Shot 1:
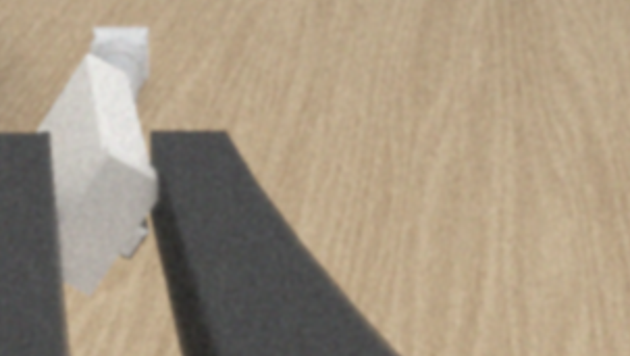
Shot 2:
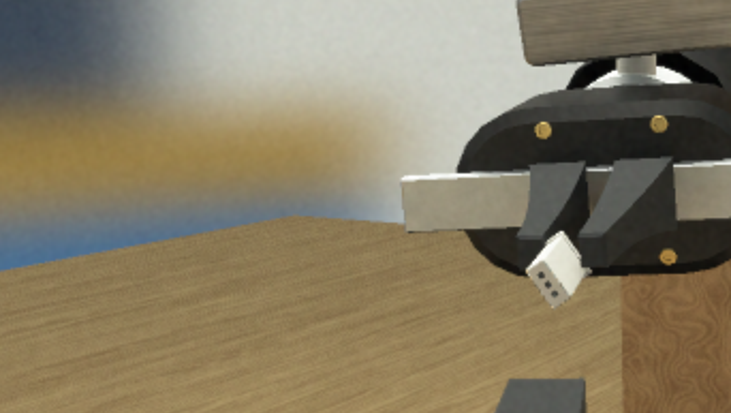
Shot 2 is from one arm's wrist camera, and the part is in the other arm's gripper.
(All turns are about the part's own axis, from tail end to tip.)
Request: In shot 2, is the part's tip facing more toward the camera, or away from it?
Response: toward

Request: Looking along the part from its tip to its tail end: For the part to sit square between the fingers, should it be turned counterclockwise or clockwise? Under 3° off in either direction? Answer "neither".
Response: clockwise
